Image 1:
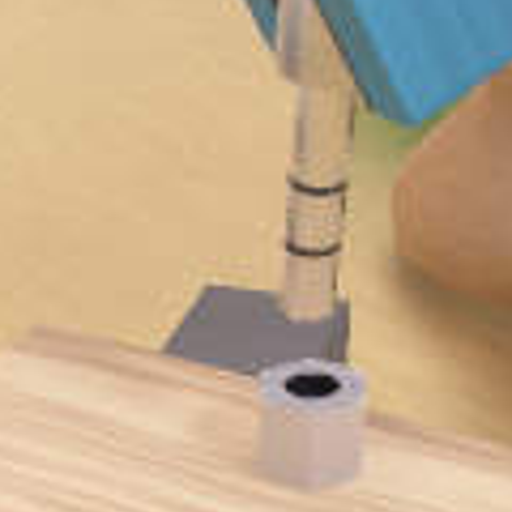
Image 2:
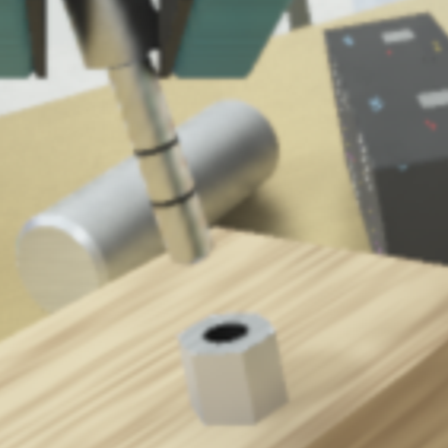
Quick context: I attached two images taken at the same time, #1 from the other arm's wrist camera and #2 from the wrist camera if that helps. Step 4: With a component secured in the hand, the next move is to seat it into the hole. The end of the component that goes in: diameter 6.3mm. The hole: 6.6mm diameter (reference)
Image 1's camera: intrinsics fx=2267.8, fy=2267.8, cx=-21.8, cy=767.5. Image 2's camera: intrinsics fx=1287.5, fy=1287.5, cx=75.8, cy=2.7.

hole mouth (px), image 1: (312, 385)
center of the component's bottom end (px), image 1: (305, 312)
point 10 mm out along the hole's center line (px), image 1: (314, 307)
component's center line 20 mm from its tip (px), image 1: (320, 151)
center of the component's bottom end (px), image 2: (194, 257)
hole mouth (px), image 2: (225, 333)
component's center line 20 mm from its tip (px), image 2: (148, 123)
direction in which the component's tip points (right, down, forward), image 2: [0.32, 0.93, 0.16]
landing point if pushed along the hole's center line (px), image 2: (208, 330)
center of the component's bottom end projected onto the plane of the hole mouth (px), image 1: (302, 396)
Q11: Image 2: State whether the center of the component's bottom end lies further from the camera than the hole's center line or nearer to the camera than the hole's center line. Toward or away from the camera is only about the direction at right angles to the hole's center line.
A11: further
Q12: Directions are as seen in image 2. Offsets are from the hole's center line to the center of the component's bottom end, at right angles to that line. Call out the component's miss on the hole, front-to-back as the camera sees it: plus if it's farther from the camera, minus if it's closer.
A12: +1.9 mm
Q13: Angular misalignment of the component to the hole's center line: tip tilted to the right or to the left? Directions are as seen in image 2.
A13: right
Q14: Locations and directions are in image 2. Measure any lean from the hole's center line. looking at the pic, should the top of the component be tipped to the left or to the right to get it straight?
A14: right
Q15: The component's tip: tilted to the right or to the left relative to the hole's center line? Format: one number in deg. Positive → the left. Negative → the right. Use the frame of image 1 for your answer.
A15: 3.3
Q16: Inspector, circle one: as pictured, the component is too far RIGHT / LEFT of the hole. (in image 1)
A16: Left
